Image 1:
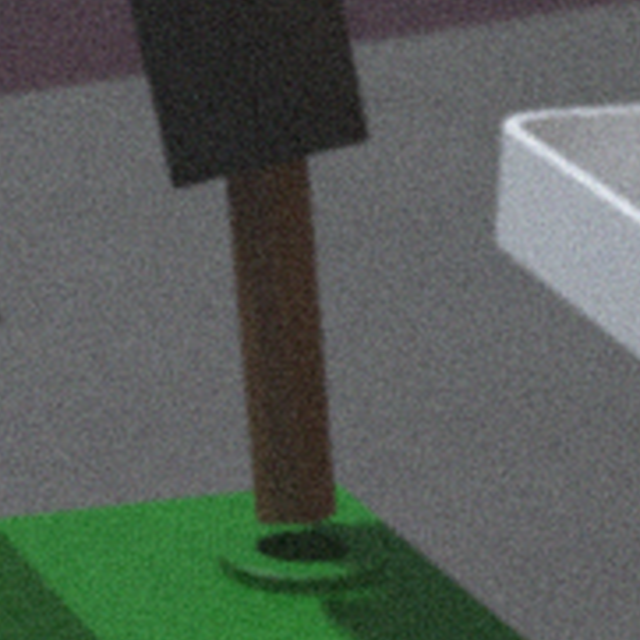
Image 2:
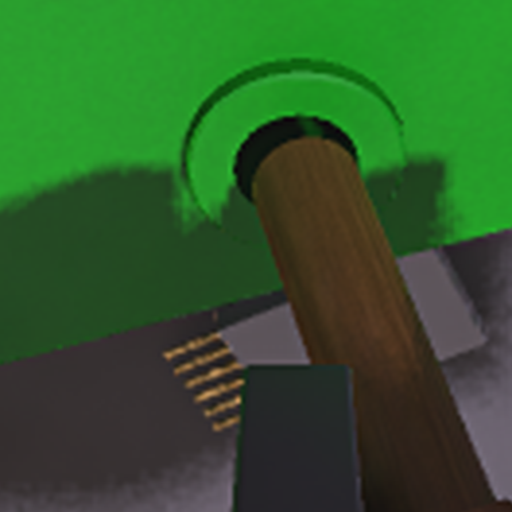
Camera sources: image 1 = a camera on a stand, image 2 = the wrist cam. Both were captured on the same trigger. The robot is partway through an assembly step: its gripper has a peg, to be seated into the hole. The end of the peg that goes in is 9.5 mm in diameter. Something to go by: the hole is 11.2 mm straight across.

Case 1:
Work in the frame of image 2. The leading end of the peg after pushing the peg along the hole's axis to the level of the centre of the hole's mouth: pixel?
(301, 159)

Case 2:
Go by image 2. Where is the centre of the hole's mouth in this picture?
(296, 166)

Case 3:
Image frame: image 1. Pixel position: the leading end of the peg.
(296, 515)

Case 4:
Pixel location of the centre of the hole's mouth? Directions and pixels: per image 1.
(302, 546)

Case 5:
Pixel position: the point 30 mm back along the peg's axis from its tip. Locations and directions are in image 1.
(274, 259)

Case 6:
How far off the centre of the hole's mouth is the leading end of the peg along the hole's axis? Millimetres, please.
3.7 mm

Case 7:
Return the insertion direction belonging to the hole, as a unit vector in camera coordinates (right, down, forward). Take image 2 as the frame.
[-0.07, -0.71, 0.70]

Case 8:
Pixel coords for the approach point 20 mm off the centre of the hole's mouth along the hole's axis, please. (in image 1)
(308, 381)

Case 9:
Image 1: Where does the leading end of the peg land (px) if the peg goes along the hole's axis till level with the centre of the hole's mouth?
(295, 545)

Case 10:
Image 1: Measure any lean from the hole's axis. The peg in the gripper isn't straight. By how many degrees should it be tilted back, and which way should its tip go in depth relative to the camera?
6°, tip away from the camera

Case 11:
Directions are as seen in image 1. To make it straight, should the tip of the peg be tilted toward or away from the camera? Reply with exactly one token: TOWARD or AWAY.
AWAY

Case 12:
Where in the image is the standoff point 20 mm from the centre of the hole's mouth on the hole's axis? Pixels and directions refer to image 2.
(316, 313)

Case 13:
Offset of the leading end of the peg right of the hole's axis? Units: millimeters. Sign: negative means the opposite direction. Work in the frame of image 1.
-0.8

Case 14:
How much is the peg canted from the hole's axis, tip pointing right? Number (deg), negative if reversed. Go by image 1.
7

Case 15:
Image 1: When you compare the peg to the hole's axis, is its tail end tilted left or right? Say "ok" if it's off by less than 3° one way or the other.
Left

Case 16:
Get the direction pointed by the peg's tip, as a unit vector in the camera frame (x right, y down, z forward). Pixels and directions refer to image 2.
[-0.18, -0.62, 0.77]

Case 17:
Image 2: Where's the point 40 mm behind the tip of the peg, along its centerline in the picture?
(411, 462)

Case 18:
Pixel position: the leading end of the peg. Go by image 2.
(305, 185)
